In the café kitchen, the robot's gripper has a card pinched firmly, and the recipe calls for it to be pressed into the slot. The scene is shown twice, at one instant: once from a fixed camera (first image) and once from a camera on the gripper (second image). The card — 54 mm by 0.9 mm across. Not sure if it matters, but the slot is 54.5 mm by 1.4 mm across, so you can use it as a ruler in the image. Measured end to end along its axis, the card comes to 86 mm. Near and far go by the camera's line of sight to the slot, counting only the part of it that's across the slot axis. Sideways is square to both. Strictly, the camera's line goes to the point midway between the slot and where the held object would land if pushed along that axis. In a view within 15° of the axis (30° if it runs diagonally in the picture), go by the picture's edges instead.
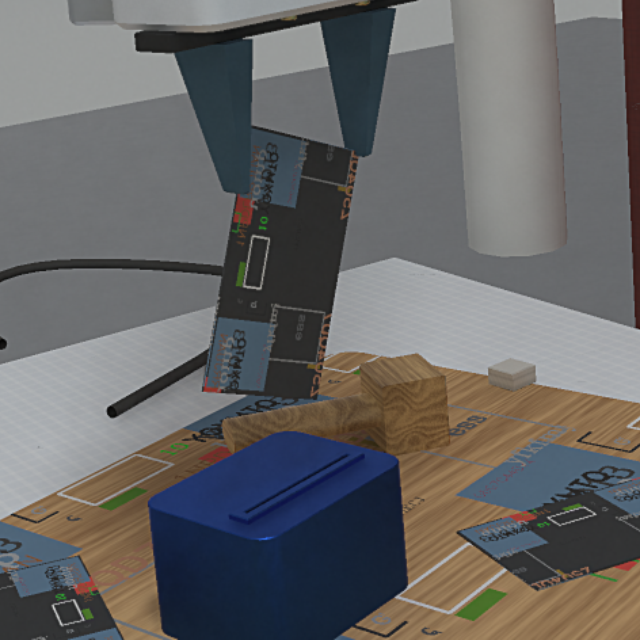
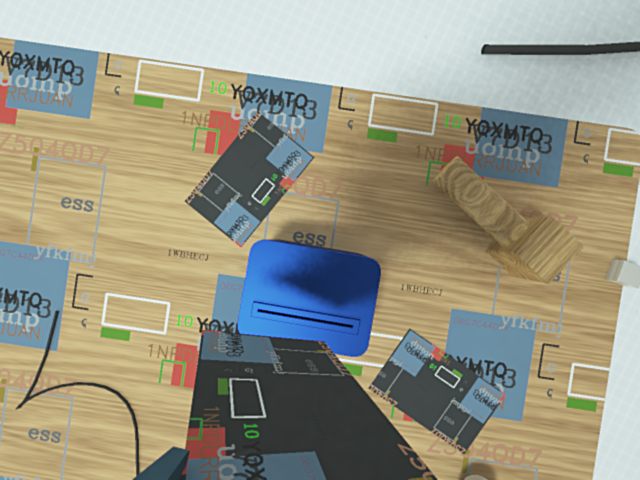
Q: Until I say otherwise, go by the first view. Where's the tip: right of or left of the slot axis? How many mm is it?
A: 9.8 mm left
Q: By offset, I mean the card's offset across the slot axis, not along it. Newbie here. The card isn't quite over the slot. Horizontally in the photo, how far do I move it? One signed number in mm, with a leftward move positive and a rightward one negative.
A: -9.8 mm
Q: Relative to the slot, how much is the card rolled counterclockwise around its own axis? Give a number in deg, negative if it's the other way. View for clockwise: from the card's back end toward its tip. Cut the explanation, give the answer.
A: -4
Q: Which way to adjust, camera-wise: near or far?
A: Far.
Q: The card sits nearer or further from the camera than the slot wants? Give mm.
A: Nearer, 10.6 mm.
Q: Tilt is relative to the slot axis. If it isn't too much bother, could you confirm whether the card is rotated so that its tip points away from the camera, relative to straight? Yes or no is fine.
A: No
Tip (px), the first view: (261, 395)
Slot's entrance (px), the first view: (298, 482)
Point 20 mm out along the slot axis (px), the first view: (293, 426)
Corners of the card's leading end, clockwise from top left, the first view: (204, 391), (312, 399), (314, 399), (206, 392)
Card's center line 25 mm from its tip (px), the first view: (274, 320)
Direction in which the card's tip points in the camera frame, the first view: [-0.17, 0.98, -0.05]
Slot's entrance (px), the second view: (305, 318)
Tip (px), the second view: (267, 336)
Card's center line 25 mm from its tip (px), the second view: (279, 366)
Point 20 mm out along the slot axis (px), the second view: (302, 330)
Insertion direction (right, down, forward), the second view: [0.01, -0.01, 1.00]
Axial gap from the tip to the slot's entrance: 35.9 mm
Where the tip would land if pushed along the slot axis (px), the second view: (280, 314)
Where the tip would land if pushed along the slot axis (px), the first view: (270, 497)
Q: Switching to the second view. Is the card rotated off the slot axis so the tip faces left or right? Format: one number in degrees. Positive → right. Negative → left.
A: -21
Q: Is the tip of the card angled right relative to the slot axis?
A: No
